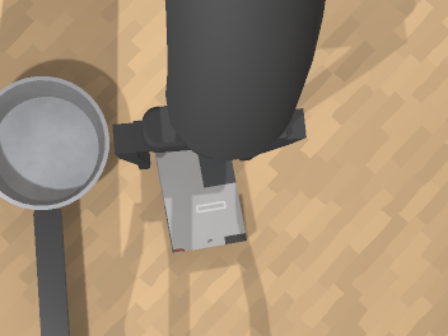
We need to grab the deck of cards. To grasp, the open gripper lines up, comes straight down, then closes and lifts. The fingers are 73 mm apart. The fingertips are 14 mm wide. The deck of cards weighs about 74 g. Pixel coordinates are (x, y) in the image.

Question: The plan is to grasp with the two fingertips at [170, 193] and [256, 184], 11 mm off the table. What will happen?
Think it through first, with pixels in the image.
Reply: Way in: a finger hits the deck of cards at [171, 200].
Answer: A finger hits the deck of cards on the way in.
